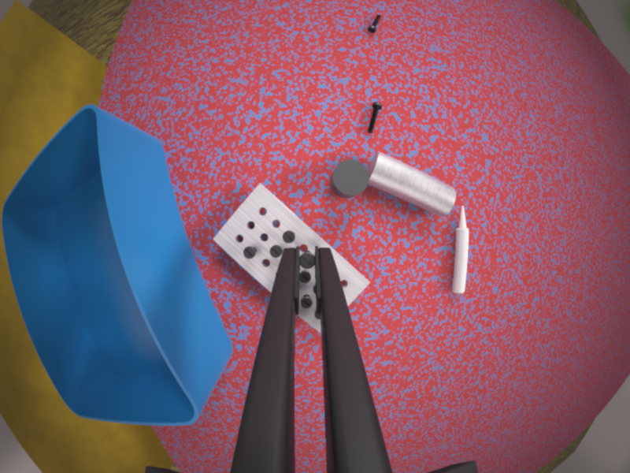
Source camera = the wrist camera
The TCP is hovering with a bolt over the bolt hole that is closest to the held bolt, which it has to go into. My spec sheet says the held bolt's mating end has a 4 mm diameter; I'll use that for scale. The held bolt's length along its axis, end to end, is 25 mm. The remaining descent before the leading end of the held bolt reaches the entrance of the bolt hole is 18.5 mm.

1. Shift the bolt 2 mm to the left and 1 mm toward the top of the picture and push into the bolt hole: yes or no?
Yes. It's already straight, so go ahead.
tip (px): (307, 253)
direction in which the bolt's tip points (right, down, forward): [-0.03, -0.06, 1.00]
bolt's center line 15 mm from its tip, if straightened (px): (307, 257)
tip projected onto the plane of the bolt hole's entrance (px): (307, 249)
